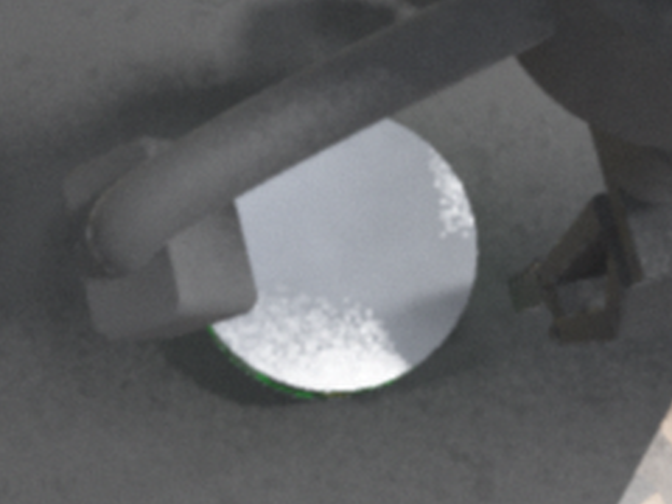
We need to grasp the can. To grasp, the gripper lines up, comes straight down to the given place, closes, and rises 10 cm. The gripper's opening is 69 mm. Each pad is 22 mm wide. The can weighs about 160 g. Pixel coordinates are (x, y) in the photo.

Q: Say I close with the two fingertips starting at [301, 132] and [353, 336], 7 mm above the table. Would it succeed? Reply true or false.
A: false
